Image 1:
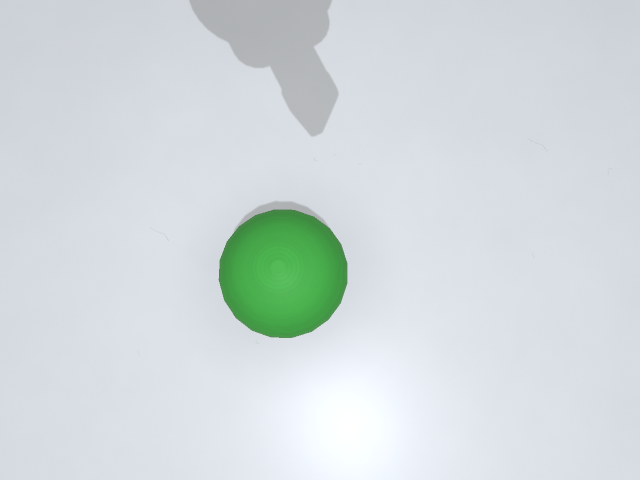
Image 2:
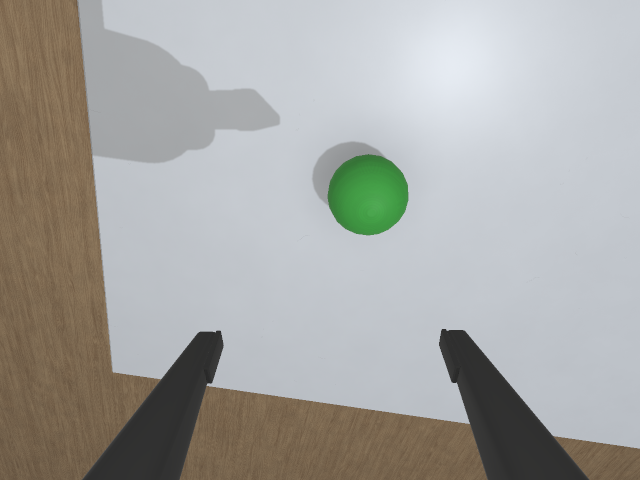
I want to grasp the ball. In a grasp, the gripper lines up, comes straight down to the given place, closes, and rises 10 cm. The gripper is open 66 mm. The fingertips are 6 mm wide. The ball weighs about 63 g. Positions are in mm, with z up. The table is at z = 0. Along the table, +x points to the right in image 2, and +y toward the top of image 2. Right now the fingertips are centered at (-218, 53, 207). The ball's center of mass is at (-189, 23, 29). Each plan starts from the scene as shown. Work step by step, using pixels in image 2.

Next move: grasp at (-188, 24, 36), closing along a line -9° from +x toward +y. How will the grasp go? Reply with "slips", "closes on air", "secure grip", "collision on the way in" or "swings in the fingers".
Open fingertips: (324, 191) and (414, 205)
Their height above the table: 36 mm
Way in: clear.
The fingers overlap it by 23 mm from their tips.
Width at the pads: 55 mm
Once gripped, the pads press on it about 10° from head-on.
Weight: about 63 g
Center of mass: (367, 195), 1 mm horizontally from the middle of where it's gripped
The pads can hold that.
Answer: secure grip

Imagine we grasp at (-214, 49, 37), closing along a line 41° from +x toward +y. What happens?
Open fingertips: (298, 193) and (373, 133)
Their height above the table: 37 mm
Way in: clear.
Between the pads: nothing. They close 4 mm to the side of it.
Answer: The fingers miss it, and close on air.
